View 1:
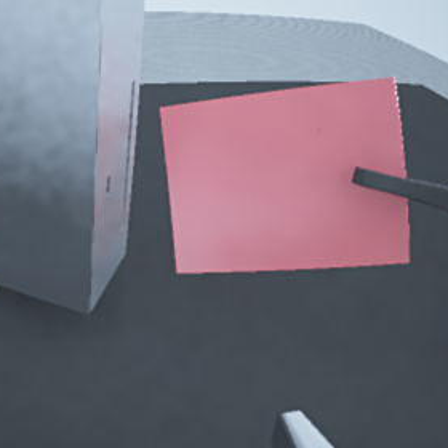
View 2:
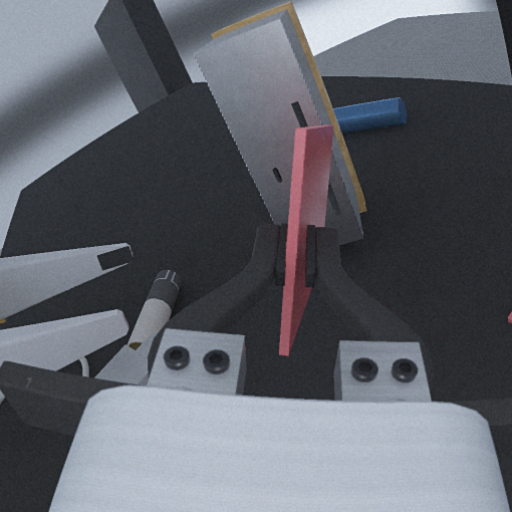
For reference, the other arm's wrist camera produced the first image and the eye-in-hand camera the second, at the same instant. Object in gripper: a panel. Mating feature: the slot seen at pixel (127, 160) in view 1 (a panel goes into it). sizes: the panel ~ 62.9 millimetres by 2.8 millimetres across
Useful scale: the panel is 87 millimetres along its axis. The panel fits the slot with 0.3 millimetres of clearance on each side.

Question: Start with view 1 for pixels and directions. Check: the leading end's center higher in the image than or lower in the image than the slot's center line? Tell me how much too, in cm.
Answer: 0.74 cm lower
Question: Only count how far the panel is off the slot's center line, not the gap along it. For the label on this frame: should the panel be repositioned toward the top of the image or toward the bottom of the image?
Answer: Top
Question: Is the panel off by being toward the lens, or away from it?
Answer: Away from the lens, 4.1 mm.
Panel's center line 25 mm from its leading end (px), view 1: x=234, y=185
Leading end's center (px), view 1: x=170, y=190
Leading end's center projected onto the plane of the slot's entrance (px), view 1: x=126, y=180
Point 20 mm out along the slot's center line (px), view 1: x=178, y=172
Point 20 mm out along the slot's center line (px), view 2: x=318, y=180
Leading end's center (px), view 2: x=324, y=194
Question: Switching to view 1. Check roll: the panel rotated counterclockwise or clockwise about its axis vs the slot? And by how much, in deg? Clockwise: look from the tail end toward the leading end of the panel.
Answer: 23° clockwise
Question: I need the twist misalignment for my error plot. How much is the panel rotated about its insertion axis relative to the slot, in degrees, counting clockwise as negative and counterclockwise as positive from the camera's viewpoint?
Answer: -23°
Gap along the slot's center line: 1.76 cm
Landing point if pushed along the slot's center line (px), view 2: x=323, y=176
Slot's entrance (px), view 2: x=318, y=161
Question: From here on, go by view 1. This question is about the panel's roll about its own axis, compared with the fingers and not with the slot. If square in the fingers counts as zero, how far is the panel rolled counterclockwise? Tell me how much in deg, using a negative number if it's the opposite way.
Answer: -1
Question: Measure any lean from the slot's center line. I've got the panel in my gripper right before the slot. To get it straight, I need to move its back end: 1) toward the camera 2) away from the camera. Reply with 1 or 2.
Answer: 2
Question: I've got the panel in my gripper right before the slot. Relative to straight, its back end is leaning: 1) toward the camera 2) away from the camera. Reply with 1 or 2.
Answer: 1
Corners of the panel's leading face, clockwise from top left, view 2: x=327, y=124, x=333, y=125, x=321, y=260, x=315, y=259
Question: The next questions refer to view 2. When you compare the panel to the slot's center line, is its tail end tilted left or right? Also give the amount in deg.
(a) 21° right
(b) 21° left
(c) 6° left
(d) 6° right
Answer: c
